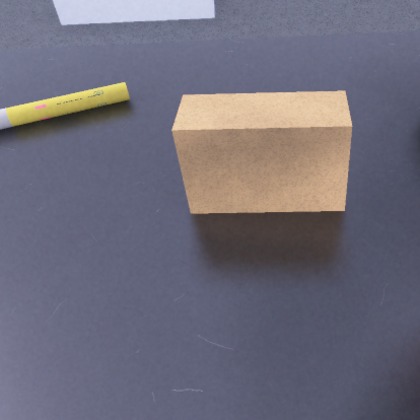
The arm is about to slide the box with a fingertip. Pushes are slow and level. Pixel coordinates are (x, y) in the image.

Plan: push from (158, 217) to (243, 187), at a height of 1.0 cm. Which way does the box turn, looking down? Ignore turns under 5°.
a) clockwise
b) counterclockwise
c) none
a
